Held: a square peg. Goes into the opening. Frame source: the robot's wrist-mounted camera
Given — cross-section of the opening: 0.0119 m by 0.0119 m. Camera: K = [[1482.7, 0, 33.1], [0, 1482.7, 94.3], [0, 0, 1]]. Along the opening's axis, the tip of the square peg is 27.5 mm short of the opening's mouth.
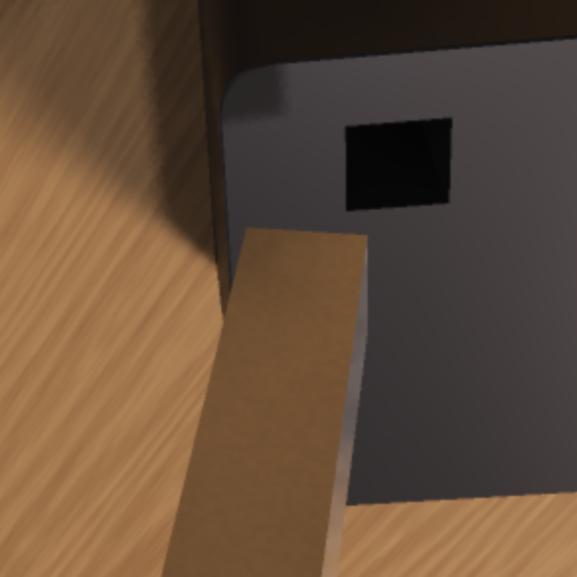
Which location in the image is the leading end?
x=307, y=278

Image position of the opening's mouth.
x=398, y=165

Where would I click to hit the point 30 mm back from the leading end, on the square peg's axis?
x=265, y=510

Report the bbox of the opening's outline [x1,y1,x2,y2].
[345, 117, 452, 211]

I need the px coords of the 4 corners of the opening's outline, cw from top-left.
x=345, y=126, x=452, y=117, x=449, y=203, x=346, y=211

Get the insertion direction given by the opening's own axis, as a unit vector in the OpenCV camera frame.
[0.03, -0.52, 0.86]

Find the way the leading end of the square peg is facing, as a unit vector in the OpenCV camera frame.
[0.26, -0.53, 0.80]

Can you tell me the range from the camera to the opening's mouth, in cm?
17.6 cm

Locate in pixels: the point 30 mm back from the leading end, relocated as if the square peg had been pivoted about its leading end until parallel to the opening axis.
x=355, y=510

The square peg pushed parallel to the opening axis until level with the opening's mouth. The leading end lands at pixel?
x=277, y=127

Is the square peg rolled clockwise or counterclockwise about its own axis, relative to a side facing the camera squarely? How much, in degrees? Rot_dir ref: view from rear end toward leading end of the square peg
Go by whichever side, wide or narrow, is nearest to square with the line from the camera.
Counterclockwise, 9 degrees

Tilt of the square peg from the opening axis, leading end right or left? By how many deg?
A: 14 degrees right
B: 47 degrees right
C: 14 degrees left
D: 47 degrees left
A

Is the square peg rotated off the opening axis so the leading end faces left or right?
Right

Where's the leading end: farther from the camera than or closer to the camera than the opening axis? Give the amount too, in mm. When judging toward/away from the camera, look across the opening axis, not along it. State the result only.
Closer, 9.1 mm

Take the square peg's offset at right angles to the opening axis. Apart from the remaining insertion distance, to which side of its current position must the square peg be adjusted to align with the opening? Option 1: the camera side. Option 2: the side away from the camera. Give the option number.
2
